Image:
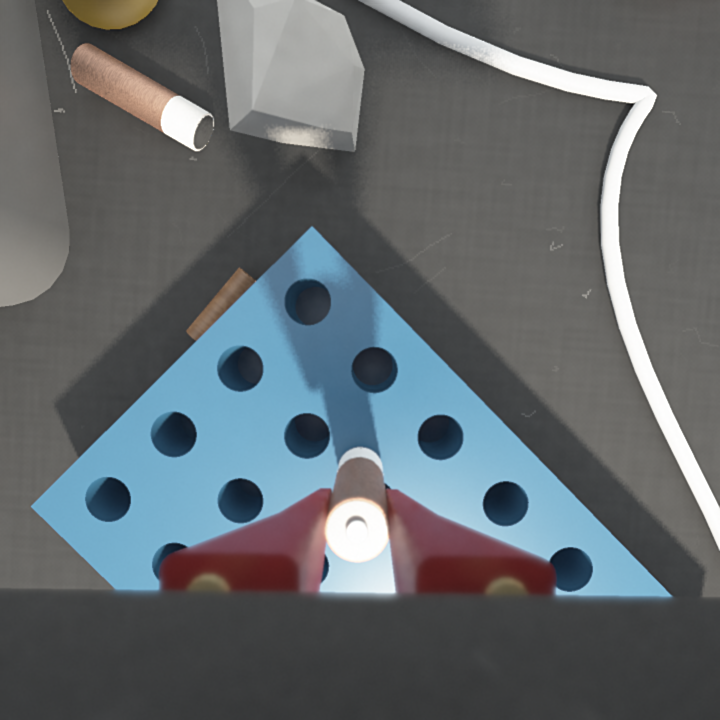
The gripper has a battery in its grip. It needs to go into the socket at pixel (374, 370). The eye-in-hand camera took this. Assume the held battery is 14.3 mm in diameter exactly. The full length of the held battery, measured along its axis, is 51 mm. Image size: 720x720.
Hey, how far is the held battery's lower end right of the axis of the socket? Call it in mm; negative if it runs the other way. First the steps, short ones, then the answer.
Tip at [360, 469], socket at [374, 370]
Gap along the axis ≈ 2.4 mm
Pushed straight in, it lands at [360, 467]
Its miss has a component of 14.1 px left
Scale that way ≈ 3.07 px/mm
Offset = 14.1 / 3.07 = 4.6 mm
Answer: -4.6
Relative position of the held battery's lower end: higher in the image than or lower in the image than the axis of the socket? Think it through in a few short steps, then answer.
Tip at [360, 469], socket at [374, 370]
Gap along the axis ≈ 2.4 mm
Pushed straight in, it lands at [360, 467]
Its miss has a component of 97.2 px down in the image
Scale that way ≈ 3.05 px/mm
Offset = 97.2 / 3.05 = 31.9 mm
Answer: Lower
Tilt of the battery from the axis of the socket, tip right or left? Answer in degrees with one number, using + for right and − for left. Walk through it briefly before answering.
Tip at [360, 469]
50 mm back along its center line: [357, 530]
If it were straight, that would be at [359, 532]
The difference has a component of 2.8 px left
At about 4.58 px/mm, that's 2.8 / 4.58 = 0.6 mm
Its rear end leans asin(0.6 / 50) = 1° that way, so its tip points right
Answer: 1
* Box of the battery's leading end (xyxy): [338, 447, 382, 490]
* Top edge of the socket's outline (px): [374, 346]
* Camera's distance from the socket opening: 15.6 cm
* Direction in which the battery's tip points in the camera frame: [0.01, -0.04, 1.00]
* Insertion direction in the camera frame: [0.00, -0.05, 1.00]
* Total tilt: 1°
